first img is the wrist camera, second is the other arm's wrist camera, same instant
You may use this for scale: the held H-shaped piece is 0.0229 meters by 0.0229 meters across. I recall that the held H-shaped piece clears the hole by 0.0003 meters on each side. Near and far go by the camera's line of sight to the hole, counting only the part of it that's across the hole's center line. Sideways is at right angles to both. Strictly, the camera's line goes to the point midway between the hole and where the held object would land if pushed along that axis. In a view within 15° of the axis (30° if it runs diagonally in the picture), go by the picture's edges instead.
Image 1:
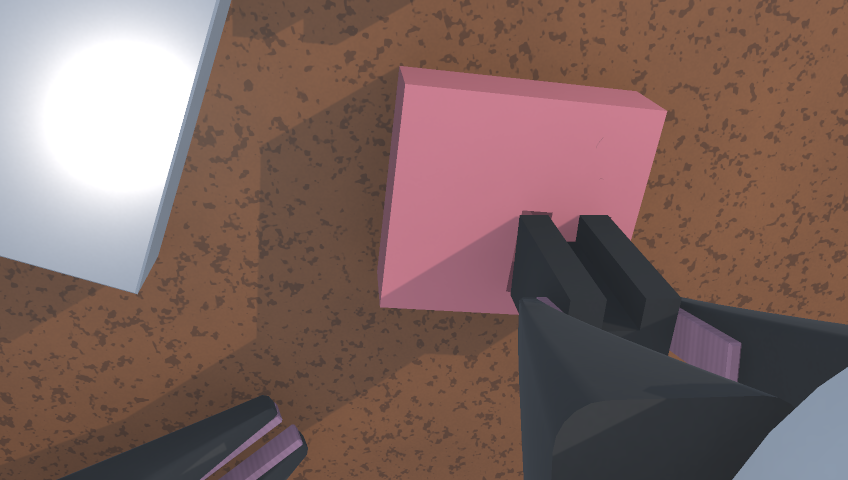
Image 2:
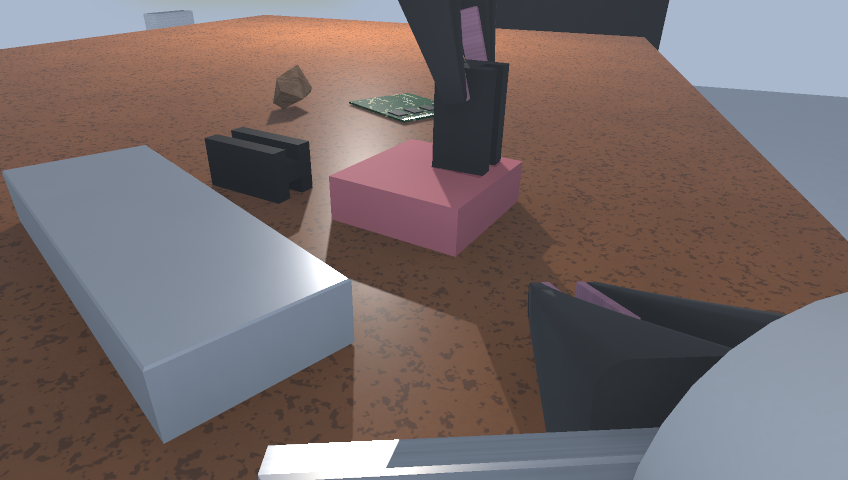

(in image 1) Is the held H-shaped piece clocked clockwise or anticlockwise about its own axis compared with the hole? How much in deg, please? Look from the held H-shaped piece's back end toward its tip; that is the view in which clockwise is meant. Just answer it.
anticlockwise, 4°

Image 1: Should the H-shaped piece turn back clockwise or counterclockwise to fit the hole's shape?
clockwise

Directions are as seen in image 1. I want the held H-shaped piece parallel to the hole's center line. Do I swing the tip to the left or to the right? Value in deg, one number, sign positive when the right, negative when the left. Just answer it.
+1

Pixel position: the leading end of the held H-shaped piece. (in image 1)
(558, 255)

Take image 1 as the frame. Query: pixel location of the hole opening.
(557, 255)

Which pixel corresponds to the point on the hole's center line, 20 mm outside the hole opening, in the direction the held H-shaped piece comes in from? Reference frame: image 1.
(581, 294)

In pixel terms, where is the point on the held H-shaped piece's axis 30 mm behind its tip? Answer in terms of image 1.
(597, 317)

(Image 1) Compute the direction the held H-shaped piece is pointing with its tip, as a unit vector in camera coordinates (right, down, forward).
[-0.12, -0.43, 0.90]

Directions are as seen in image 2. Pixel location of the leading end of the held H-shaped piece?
(467, 163)

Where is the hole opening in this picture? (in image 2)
(467, 164)

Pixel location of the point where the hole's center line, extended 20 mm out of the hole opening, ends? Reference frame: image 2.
(470, 119)

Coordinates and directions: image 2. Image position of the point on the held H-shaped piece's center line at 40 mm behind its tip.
(472, 68)

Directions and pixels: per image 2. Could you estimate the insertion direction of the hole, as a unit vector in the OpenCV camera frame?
[-0.03, 0.89, 0.46]

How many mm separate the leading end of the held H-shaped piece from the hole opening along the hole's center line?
0.4 mm

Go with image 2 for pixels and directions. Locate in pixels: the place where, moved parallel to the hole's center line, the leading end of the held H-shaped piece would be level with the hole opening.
(467, 164)

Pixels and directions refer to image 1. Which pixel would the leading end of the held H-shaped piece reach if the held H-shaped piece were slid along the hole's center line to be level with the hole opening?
(557, 255)
